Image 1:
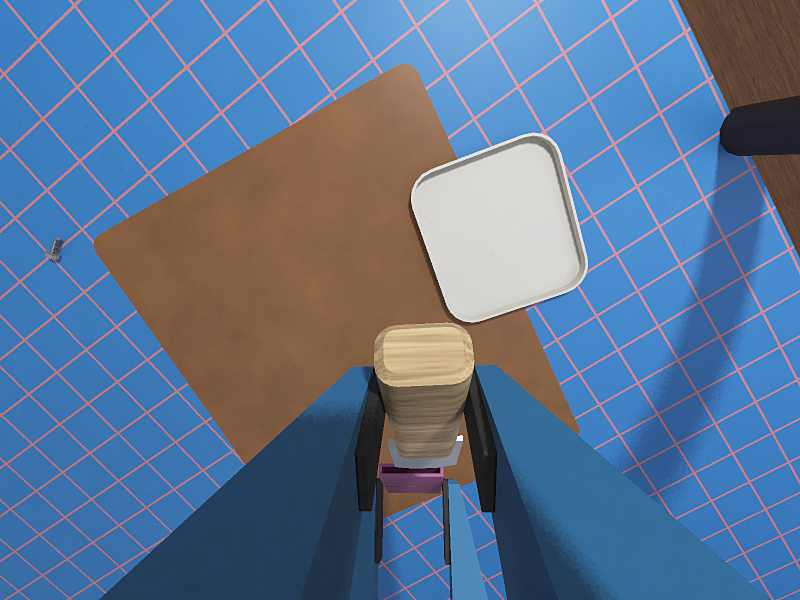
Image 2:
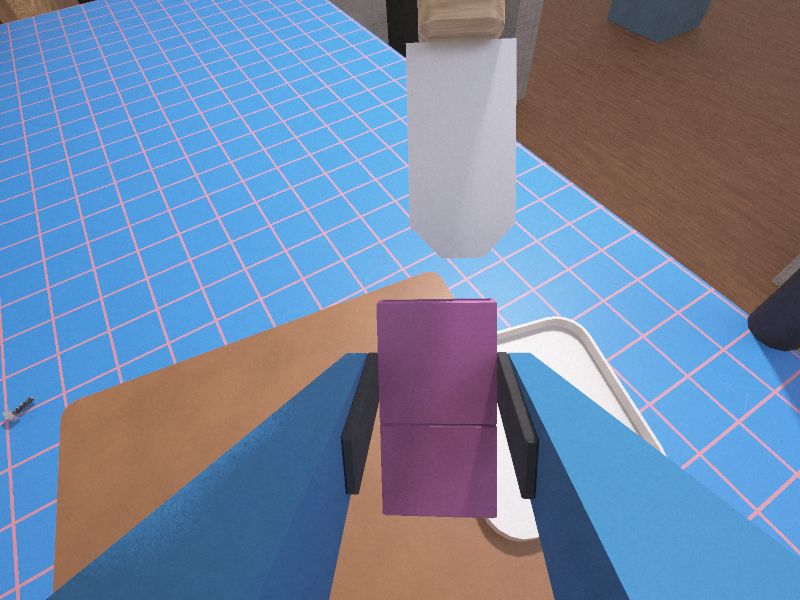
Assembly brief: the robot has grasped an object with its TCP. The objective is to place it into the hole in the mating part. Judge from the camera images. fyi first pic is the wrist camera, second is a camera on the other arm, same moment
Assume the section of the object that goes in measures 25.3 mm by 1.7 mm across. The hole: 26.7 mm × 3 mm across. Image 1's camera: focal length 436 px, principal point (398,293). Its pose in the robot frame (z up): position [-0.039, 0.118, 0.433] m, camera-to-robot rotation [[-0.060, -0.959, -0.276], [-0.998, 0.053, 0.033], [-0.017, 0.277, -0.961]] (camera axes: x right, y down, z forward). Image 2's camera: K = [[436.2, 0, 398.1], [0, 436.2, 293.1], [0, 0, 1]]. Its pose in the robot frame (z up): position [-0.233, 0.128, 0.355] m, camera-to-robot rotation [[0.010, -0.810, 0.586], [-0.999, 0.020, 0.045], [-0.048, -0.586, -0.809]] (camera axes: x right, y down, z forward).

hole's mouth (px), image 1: (411,470)
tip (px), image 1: (425,467)
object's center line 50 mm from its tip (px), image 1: (425,439)
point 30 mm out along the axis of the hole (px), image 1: (408,456)
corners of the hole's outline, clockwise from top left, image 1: (381,466), (440,466), (440,473), (381,473)
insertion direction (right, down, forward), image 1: [0.06, 0.52, 0.85]
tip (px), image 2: (462,258)
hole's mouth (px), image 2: (435,300)
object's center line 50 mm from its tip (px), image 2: (460,41)
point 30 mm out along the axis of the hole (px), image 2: (434,177)
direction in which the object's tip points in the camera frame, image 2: [0.02, 0.99, 0.11]
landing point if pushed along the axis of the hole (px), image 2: (462,300)
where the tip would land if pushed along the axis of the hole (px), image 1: (425,471)
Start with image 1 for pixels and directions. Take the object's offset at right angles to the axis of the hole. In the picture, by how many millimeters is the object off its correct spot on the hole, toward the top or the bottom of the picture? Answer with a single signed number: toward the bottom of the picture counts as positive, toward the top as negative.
+0.7 mm
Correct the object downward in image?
No
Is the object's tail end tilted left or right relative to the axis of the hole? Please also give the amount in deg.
0.0°
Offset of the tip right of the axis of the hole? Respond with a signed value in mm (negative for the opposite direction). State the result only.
6.6
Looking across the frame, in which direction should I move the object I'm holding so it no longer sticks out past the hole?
To the left.
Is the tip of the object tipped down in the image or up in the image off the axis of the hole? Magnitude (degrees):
0.0°
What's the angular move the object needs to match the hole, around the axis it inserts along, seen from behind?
2.3 degrees clockwise
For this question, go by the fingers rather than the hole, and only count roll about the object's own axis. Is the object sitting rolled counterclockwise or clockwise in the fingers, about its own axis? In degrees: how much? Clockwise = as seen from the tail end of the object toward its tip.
counterclockwise, 2.3°
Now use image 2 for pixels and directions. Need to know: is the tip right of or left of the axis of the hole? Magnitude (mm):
right, 6.6 mm
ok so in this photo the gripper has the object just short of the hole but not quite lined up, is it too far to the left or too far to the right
too far to the right
